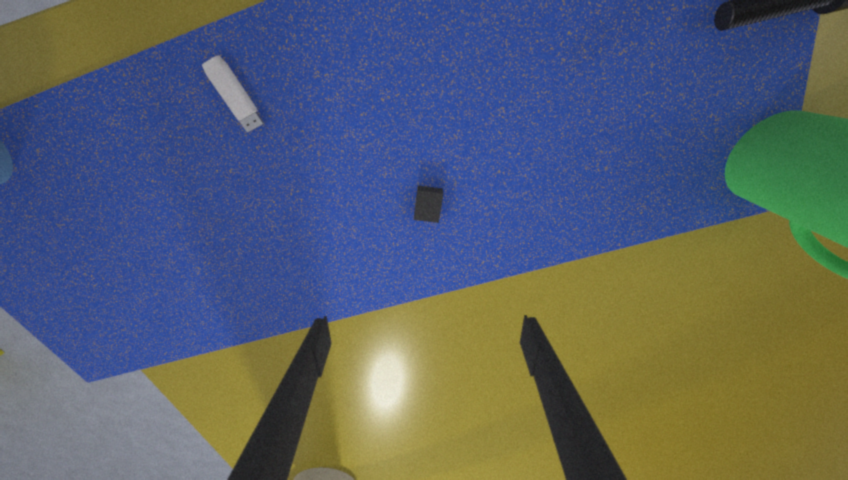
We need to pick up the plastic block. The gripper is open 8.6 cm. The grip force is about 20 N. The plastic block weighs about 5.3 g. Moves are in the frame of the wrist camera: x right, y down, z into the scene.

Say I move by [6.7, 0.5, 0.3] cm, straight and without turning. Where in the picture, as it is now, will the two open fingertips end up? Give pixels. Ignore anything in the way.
[477, 338] and [666, 337]

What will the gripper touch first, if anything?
Nothing

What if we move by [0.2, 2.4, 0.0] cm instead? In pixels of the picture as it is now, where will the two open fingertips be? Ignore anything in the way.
[334, 384] and [526, 383]

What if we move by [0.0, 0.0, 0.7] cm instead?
[333, 326] and [517, 325]

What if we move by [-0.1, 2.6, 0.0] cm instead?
[327, 388] and [519, 387]

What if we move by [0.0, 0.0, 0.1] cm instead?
[330, 329] and [521, 328]

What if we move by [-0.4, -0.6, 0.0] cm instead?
[320, 317] and [512, 316]

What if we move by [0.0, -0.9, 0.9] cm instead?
[334, 306] and [516, 305]

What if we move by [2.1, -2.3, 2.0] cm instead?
[382, 274] and [552, 273]
